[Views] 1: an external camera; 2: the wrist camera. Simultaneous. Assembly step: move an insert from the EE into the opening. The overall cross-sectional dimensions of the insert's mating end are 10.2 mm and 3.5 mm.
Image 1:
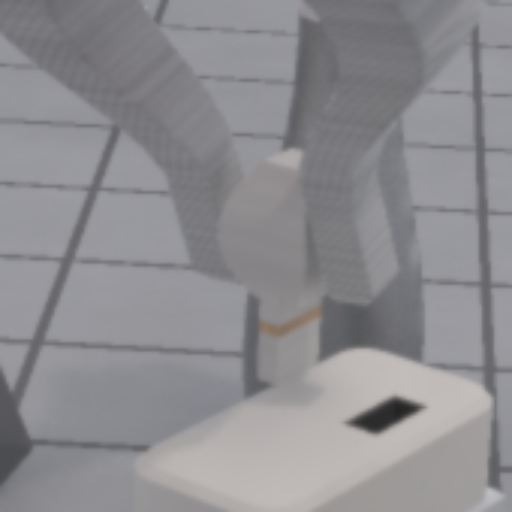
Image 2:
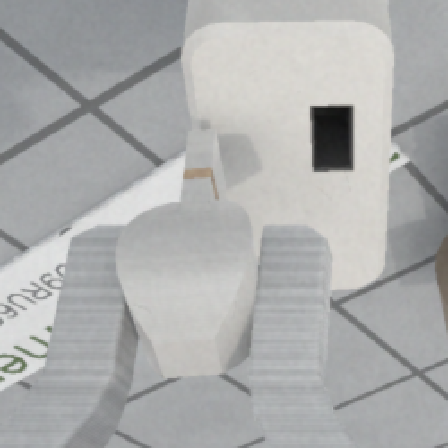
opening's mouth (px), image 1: (385, 414)
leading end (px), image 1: (287, 371)
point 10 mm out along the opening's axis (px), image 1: (389, 349)
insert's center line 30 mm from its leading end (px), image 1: (296, 172)
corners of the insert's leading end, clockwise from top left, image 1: (258, 379), (297, 358), (316, 364), (277, 385)
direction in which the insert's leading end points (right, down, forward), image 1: [-0.06, 0.92, 0.38]
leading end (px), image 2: (208, 155)
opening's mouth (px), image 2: (332, 139)
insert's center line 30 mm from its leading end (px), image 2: (190, 344)
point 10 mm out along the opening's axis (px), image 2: (335, 191)
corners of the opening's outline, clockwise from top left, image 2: (313, 108), (350, 107), (350, 168), (315, 169)
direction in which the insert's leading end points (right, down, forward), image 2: [-0.11, -0.68, 0.72]
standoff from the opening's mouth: 1.7 mm
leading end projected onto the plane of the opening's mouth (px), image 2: (208, 147)
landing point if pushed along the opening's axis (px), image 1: (287, 382)
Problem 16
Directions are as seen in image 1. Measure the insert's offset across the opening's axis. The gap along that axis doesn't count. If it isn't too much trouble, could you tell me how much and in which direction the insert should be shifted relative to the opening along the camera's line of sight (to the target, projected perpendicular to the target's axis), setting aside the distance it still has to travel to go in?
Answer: 9.2 mm toward the camera
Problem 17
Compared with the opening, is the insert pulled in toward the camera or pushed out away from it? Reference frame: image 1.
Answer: Pushed out
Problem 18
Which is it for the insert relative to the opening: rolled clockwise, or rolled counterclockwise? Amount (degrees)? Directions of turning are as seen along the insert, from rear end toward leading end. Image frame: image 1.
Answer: counterclockwise, 2 degrees
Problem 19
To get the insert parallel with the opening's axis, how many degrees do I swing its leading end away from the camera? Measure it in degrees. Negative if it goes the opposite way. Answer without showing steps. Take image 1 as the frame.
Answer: 0
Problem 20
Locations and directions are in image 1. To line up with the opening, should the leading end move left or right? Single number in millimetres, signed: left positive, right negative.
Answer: -14.2
